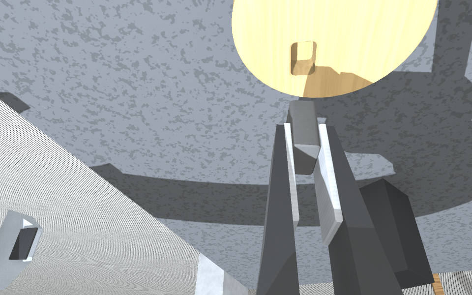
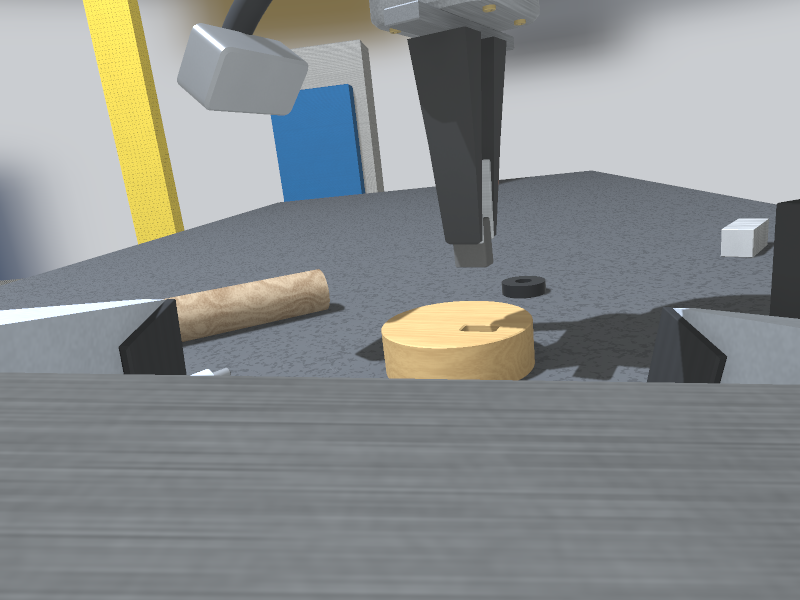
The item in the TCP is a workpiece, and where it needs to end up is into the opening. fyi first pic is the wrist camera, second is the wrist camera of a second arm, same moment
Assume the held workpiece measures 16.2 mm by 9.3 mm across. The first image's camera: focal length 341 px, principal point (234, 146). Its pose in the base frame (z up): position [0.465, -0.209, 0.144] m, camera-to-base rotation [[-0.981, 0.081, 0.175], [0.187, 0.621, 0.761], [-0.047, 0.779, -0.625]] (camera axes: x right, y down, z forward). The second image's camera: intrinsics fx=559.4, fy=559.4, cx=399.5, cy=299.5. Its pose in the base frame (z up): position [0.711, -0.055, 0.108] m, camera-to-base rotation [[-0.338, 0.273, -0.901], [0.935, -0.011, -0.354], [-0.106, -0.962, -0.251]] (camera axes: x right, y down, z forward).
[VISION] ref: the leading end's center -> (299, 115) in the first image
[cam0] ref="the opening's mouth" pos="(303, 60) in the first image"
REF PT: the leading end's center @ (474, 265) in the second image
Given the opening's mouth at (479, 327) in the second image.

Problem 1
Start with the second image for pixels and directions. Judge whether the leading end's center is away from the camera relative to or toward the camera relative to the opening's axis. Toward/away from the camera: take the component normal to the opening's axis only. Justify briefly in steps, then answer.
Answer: The second image: leading end at (474, 265), opening at (479, 327)
The first image: leading end at (299, 115), opening at (303, 60)
Let g be the gap along the axis, d the offset away from the second image's camera, and s the offset to the right in the second image
s ≈ -0.2 mm
In the second image it looks 28.9 mm out along the axis: 0.95 g + 0.31 d = 28.9
In the first image it looks -3.9 mm across the axis (right is positive): 0.99 d + 0.16 s = -3.9
Solving: g = 31.7 mm, d = -3.9 mm
So: toward

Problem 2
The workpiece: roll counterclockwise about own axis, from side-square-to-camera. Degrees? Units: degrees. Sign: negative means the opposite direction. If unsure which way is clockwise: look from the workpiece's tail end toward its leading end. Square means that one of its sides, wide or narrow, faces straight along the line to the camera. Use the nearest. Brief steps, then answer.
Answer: Across its leading end, its midline runs from (459, 265) to (489, 265)
Square to the camera, that would run from (458, 267) to (491, 263)
So it's rolled about 25° clockwise
So: -25

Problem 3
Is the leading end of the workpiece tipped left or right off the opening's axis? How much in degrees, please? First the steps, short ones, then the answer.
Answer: Leading end at (474, 265)
10 mm back along its center line: (472, 244)
If it were straight, that would be at (472, 244)
The difference has a component of 0.6 px left
At about 2.2 px/mm, that's 0.6 / 2.2 = 0.3 mm
Its tail end leans asin(0.3 / 10) = 2° that way, so its leading end points right
So: right, 2 degrees

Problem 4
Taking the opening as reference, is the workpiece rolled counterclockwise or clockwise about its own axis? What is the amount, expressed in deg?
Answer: clockwise, 7 degrees
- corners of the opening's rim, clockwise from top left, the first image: (291, 43), (317, 41), (314, 75), (290, 76)
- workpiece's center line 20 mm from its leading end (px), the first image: (302, 158)
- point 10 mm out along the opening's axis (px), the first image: (305, 75)
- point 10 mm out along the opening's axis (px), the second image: (478, 307)
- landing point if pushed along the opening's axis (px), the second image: (479, 330)
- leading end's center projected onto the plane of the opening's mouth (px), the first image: (294, 62)

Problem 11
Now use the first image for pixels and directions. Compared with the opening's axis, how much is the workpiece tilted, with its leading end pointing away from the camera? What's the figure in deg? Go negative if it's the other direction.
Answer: 1

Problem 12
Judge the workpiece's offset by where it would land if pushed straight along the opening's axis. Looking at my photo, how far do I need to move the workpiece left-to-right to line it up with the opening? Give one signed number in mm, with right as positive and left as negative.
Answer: +3.9 mm
